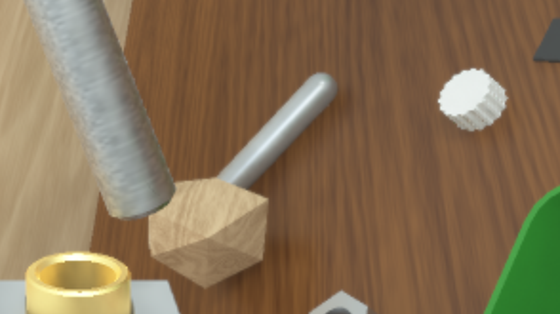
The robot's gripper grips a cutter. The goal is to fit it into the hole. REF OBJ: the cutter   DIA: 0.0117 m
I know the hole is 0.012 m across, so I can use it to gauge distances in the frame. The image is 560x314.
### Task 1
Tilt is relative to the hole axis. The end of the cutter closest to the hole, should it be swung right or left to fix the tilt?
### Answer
It should be swung left.

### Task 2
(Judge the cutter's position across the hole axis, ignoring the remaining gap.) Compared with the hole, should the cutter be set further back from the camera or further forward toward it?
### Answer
Further forward

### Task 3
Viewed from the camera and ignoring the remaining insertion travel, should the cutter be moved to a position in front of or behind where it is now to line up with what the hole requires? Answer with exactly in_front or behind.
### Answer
in_front

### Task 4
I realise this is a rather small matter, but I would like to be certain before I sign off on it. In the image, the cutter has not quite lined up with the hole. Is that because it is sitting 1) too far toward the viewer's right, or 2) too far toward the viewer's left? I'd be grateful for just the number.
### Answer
1
